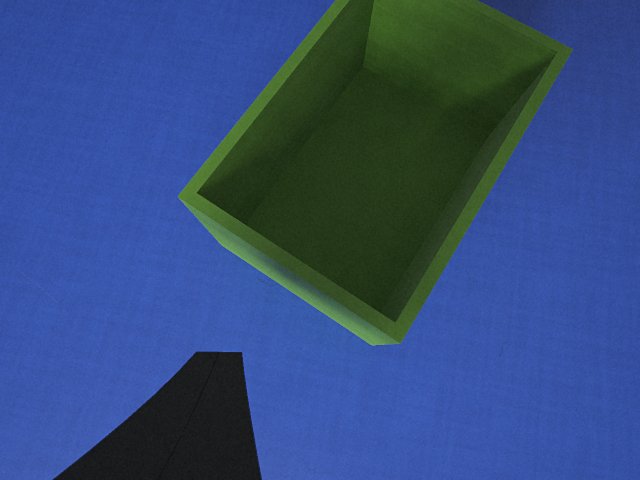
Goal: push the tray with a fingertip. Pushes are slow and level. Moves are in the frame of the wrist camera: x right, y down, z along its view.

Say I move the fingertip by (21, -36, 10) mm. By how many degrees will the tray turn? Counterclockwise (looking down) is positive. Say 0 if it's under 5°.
0

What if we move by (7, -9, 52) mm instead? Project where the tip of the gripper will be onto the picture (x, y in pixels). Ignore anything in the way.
(269, 299)

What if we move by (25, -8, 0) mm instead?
(309, 331)
